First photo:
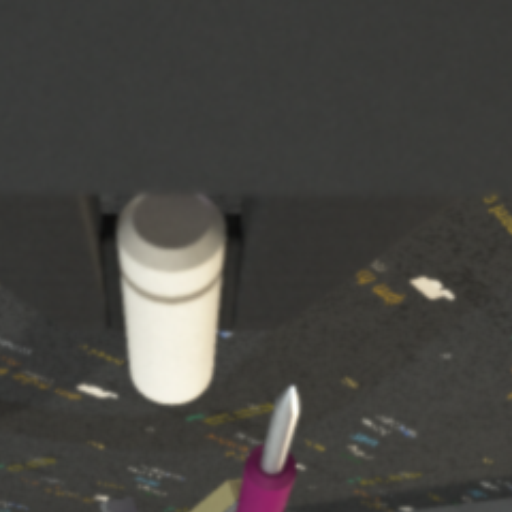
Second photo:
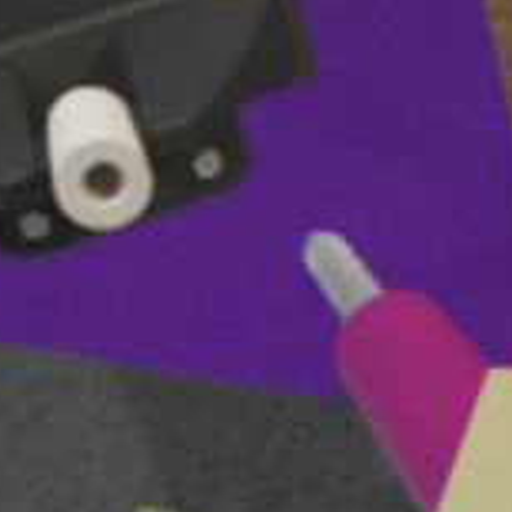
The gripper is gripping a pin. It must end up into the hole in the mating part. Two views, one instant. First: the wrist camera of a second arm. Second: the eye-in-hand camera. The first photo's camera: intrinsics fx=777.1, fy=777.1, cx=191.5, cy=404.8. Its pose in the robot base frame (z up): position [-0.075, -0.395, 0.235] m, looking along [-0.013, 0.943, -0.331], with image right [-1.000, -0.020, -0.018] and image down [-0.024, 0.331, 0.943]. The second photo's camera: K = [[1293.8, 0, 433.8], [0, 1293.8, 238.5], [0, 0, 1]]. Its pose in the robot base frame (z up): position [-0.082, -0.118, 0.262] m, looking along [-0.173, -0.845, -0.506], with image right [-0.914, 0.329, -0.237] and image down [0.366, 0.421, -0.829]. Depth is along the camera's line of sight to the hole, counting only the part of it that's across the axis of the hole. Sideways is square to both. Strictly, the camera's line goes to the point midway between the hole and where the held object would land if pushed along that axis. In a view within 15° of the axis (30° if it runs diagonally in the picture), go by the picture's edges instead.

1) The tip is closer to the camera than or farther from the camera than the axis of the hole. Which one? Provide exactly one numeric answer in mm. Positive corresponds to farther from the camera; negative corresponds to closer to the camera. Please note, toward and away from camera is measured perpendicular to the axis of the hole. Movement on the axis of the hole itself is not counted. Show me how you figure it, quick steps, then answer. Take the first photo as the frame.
The first photo: tip at [292, 385], hole at [171, 367]
The second photo: tip at [312, 235], hole at [103, 183]
Let g be the gap along the axis, d the offset away from the first photo's camera, and s the offset to the right in the first photo
s ≈ 20.6 mm
In the first photo it looks 3.4 mm out along the axis: 0.49 g - 0.86 d + 0.15 s = 3.4
In the second photo it looks 11.8 mm out along the axis: 0.28 g + 0.92 d - 0.29 s = 11.8
Solving: g = 22.5 mm, d = 12.5 mm
=> 12.5
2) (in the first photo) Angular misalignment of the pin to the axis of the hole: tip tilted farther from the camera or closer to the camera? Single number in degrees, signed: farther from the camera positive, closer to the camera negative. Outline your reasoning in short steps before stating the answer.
Tip at [292, 385]
50 mm back along its center line: [265, 486]
If it were straight, that would be at [264, 483]
The difference has a component of 3.0 px closer to the camera
At about 3.84 px/mm, that's 3.0 / 3.84 = 0.8 mm
Its tail end leans asin(0.8 / 50) = 1° that way, so its tip points farther from the camera
=> 1
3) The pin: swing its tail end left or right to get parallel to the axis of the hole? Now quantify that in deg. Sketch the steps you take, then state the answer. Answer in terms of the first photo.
Tip at [292, 385]
50 mm back along its center line: [265, 486]
If it were straight, that would be at [264, 483]
The difference has a component of 1.9 px right
At about 4.14 px/mm, that's 1.9 / 4.14 = 0.5 mm
Its tail end leans asin(0.5 / 50) = 1° that way, so its tip points left
=> left, 1°
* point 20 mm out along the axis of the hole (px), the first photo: [171, 423]
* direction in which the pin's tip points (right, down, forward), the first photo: [0.02, -0.47, -0.88]
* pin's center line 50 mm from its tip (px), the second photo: [428, 395]
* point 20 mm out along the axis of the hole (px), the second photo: [114, 228]
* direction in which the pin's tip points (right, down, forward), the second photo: [-0.30, -0.29, 0.91]
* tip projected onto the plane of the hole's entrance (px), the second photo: [279, 186]
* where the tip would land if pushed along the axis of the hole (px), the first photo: [312, 319]
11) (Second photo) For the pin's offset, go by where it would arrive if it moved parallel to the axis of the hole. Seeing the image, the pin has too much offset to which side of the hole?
The right
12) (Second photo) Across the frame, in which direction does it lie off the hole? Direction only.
right
